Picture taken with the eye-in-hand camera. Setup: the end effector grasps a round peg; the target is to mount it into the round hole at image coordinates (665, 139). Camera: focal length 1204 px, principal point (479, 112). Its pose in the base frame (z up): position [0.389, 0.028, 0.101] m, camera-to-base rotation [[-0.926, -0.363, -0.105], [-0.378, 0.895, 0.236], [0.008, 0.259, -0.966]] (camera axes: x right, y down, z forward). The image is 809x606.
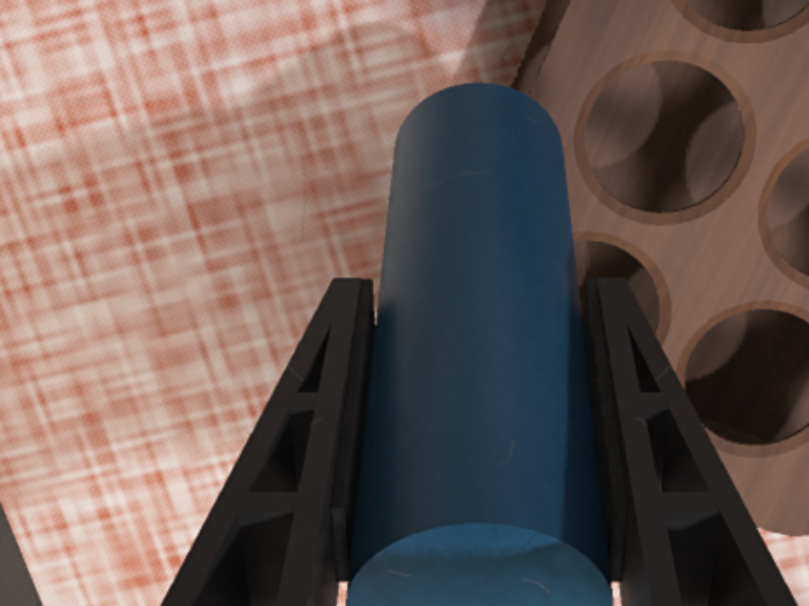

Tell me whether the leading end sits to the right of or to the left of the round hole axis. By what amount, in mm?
30.4 mm left
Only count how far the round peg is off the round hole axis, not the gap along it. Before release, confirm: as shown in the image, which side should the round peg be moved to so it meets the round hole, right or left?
Right
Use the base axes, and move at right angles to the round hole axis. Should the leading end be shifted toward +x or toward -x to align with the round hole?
-x
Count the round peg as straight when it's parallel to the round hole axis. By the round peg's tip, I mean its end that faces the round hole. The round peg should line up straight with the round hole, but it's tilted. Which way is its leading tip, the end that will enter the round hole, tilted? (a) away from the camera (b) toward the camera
b
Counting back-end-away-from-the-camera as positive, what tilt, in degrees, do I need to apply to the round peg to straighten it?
-16 degrees
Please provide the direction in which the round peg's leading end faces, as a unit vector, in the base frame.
[0.10, -0.26, -0.96]
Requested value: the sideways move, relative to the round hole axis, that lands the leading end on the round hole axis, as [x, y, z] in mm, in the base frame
[-30.8, -10.4, 0.0]
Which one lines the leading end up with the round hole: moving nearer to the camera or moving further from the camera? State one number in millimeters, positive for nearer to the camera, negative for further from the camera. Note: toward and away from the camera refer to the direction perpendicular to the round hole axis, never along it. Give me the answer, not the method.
-11.5
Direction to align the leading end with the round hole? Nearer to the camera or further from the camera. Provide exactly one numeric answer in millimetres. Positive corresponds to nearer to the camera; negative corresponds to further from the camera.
-11.5
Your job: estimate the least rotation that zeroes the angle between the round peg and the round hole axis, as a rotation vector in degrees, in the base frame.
[15, 6, 0]
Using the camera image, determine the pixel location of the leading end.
(478, 155)
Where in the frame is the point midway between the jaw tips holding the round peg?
(479, 311)
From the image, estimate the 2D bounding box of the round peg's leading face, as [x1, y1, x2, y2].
[394, 82, 563, 223]
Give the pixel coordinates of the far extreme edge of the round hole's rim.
(685, 211)
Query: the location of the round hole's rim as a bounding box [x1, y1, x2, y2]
[585, 61, 744, 214]
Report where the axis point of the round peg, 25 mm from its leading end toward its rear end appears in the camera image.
(478, 252)
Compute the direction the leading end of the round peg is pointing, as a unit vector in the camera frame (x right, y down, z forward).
[0.00, -0.52, 0.85]
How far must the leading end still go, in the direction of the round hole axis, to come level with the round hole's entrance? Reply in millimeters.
16.0 mm
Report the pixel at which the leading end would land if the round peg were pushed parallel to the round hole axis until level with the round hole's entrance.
(477, 128)
